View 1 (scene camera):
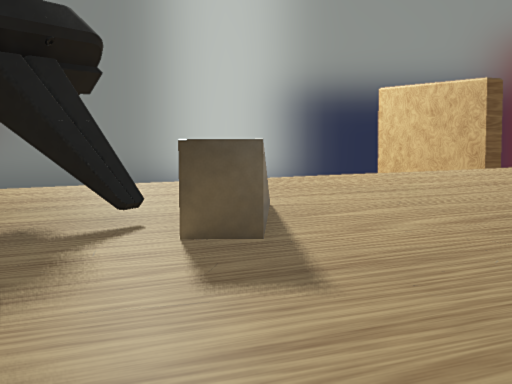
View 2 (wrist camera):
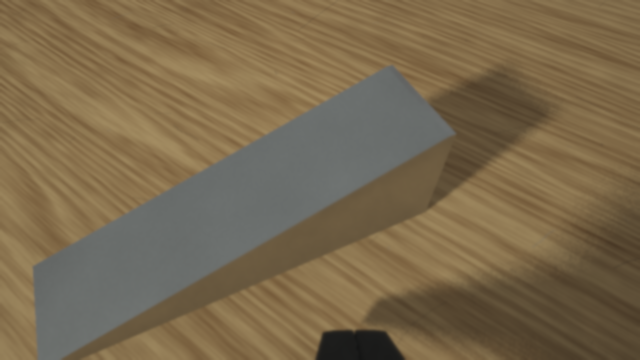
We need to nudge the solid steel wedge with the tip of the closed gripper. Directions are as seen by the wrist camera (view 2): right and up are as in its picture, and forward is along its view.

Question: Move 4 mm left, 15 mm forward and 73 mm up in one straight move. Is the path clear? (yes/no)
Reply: no
